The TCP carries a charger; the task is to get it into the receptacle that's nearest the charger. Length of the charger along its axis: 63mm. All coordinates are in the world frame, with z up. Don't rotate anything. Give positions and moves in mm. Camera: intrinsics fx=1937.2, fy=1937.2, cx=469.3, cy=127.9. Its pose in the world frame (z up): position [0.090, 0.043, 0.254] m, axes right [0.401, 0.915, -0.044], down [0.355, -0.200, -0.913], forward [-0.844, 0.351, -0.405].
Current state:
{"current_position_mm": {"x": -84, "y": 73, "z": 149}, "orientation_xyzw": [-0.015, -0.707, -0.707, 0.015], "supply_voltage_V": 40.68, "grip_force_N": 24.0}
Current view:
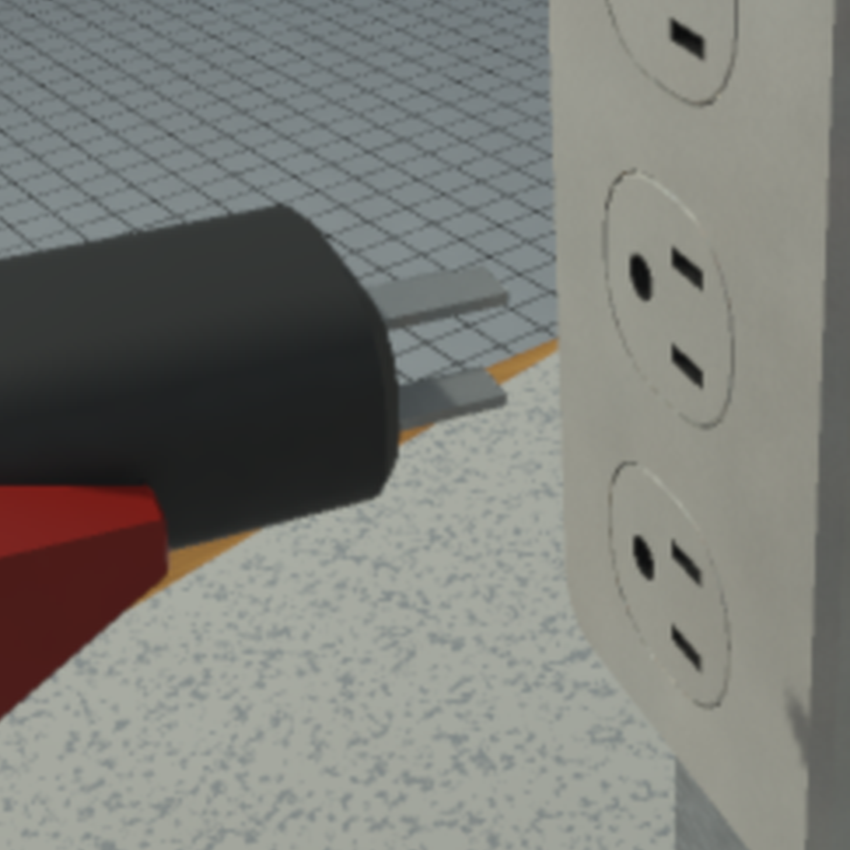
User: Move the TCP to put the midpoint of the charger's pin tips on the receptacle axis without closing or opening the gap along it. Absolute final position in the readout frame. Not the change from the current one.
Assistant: {"x": -84, "y": 73, "z": 144}
